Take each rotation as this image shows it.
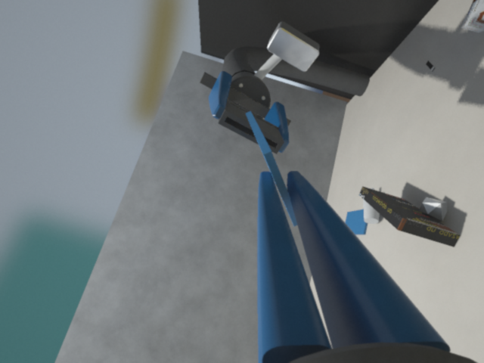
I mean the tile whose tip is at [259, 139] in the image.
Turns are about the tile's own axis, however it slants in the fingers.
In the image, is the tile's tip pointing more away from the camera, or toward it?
away

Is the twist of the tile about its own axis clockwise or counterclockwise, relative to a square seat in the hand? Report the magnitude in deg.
counterclockwise, 23°
